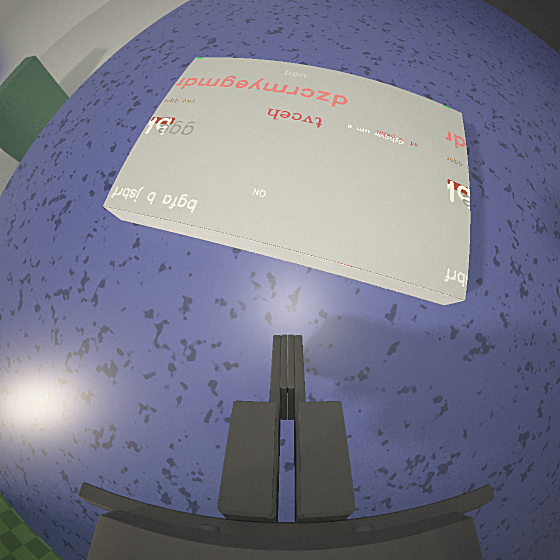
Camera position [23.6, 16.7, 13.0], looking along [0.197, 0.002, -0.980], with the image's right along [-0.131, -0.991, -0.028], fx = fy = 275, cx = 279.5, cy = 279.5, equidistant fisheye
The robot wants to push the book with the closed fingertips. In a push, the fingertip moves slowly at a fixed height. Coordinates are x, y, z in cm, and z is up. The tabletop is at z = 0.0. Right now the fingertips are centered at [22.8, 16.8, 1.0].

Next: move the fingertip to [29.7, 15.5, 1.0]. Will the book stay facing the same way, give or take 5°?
Yes.

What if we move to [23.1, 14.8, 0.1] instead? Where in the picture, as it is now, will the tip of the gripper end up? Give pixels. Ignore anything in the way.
[328, 339]
